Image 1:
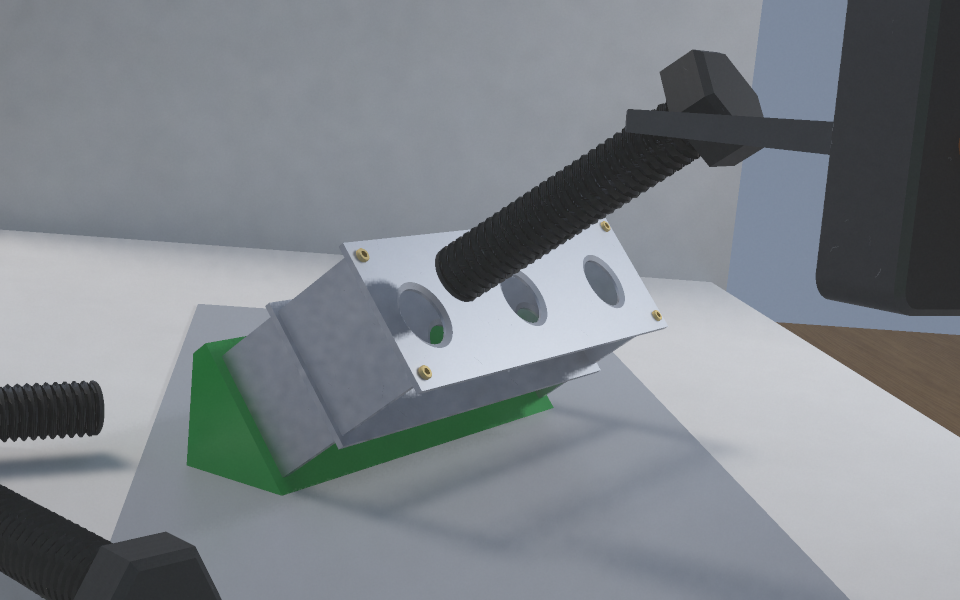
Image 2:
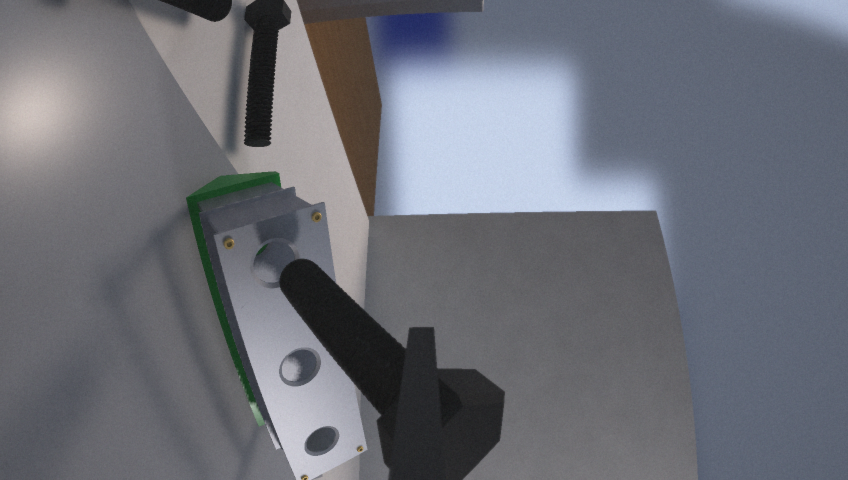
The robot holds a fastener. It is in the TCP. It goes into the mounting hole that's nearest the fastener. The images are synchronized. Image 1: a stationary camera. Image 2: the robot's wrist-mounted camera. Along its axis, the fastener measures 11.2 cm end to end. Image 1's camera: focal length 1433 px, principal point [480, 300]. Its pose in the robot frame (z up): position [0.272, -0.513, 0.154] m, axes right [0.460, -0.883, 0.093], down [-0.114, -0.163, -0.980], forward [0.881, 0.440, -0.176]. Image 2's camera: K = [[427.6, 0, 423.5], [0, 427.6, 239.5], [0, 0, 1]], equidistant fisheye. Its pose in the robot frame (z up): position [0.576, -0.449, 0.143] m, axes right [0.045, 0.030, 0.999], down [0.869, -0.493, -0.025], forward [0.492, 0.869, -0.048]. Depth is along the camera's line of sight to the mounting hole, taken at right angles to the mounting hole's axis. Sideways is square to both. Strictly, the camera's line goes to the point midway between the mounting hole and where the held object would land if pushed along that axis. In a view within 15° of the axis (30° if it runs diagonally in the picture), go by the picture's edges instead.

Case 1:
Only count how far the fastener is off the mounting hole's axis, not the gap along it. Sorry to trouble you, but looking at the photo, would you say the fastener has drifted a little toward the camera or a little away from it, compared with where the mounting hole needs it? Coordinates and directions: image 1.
away

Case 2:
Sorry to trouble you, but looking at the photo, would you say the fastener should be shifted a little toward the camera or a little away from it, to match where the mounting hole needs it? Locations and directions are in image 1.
toward

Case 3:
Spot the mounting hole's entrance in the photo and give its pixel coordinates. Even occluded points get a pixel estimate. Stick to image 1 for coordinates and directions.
[425, 314]

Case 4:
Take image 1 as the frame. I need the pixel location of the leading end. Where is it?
[454, 276]

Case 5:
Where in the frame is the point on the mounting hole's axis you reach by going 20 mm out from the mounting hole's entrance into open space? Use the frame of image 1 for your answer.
[467, 283]

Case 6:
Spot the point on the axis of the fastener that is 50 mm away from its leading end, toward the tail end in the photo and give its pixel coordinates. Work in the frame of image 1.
[571, 200]

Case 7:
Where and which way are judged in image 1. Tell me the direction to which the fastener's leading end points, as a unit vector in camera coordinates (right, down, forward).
[-0.72, 0.45, 0.52]

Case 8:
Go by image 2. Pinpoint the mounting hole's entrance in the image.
[275, 263]

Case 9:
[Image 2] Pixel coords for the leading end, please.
[299, 278]

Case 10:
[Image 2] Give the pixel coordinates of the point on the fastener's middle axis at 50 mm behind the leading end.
[349, 333]

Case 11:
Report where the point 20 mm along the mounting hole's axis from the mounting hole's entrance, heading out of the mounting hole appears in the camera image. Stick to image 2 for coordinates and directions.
[291, 279]

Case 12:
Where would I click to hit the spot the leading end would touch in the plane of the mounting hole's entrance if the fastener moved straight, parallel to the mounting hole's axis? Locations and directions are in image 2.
[287, 266]

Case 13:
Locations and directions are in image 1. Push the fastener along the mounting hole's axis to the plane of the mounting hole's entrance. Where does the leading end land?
[423, 299]

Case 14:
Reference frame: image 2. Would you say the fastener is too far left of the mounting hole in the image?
No

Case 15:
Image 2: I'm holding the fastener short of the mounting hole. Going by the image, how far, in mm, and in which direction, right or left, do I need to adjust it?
5.6 mm, left
